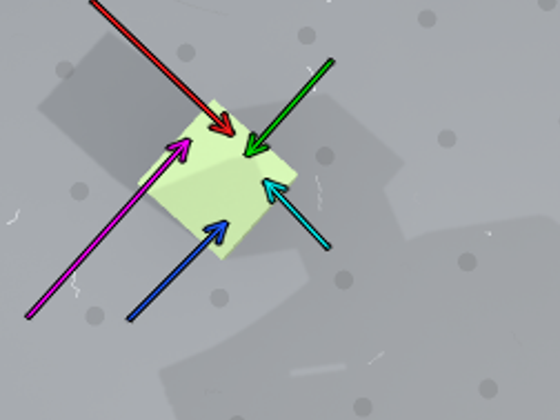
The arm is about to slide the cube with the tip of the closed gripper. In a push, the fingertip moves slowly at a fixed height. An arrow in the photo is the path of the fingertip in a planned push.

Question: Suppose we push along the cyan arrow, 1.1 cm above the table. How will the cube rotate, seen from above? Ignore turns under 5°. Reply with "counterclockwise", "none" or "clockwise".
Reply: counterclockwise
